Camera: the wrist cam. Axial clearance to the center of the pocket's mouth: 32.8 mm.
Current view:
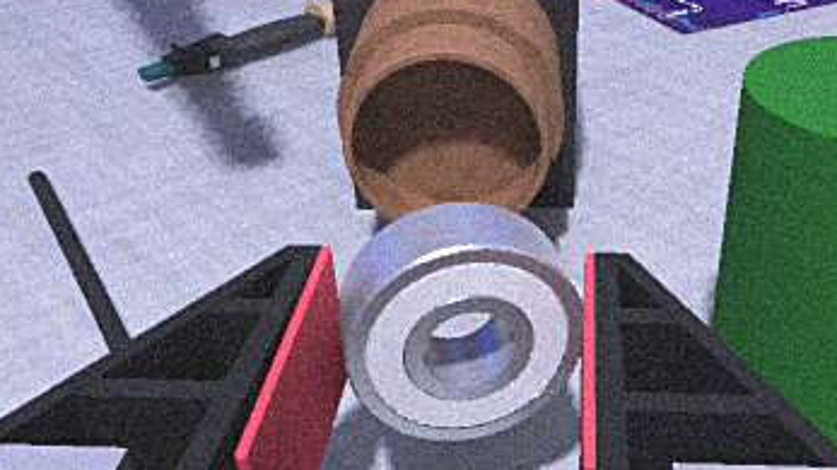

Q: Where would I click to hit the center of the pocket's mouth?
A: [447, 150]

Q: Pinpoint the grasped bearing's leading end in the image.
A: [454, 302]

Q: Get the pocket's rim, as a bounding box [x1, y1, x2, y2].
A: [351, 60, 541, 231]

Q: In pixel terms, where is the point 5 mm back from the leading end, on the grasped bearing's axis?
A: [463, 330]

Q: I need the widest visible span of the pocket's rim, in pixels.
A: 191 px

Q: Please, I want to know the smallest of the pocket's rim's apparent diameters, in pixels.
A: 170 px

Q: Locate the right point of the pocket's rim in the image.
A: [541, 162]

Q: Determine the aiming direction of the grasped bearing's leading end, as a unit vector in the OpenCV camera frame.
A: [-0.27, -0.56, 0.79]

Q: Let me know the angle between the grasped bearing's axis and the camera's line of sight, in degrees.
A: 36°

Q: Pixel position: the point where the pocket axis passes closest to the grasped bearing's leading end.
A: [428, 292]

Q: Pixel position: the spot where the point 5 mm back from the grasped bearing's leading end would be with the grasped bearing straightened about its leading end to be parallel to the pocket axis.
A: [451, 331]

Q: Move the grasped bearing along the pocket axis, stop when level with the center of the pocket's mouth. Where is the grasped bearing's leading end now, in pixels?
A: [467, 159]

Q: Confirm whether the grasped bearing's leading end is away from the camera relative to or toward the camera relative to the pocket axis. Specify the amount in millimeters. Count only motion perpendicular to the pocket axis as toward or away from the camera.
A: Away, 1 mm

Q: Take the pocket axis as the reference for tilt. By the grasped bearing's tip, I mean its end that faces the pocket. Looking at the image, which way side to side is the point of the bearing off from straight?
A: Left

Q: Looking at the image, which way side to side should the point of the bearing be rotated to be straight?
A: Right

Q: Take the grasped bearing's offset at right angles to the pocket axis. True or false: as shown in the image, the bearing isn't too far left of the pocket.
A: True

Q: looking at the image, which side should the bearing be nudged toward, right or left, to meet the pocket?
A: left
